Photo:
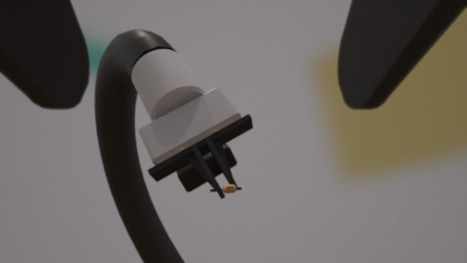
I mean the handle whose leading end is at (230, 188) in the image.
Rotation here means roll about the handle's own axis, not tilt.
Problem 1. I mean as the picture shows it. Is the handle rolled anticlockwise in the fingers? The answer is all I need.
No
